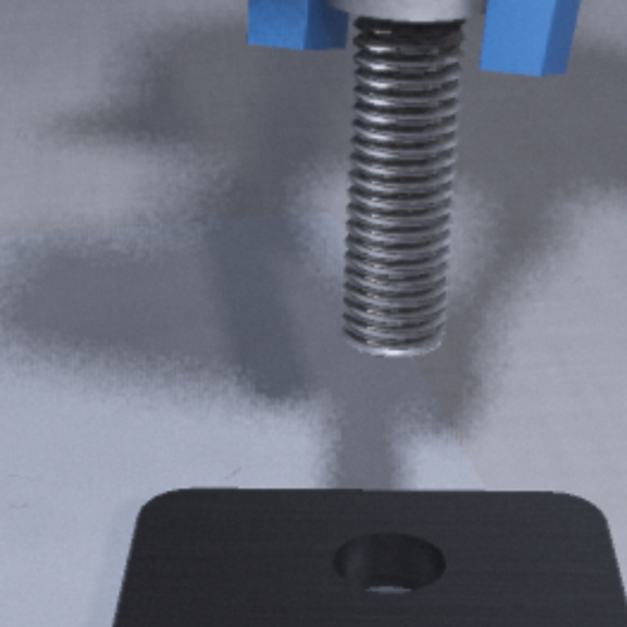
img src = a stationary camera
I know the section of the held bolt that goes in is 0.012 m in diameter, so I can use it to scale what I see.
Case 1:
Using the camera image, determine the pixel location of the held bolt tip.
[392, 337]
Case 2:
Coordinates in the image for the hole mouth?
[389, 561]
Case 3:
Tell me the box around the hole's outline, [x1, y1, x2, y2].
[333, 532, 445, 592]
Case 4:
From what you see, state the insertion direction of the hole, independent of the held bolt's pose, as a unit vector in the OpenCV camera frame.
[0.03, 0.92, 0.40]
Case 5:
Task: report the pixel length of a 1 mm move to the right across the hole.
8.3
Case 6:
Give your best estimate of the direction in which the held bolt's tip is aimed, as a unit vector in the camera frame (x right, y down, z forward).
[-0.01, 0.91, 0.41]
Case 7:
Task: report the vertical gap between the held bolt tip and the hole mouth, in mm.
29.8 mm
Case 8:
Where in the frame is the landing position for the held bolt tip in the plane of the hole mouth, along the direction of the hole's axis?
[390, 562]
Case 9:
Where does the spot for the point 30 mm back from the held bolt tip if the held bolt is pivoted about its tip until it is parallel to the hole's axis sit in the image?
[394, 82]
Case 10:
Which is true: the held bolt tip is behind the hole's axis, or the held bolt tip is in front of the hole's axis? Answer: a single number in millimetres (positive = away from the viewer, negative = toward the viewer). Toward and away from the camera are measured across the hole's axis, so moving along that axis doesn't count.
0.0
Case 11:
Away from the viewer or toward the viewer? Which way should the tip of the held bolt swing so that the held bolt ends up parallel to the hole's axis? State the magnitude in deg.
Toward, 1°
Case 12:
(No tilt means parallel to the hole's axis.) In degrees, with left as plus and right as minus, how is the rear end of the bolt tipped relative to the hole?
-2°
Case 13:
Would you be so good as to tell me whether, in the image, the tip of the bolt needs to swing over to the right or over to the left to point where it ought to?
It needs to swing 2° over to the right.
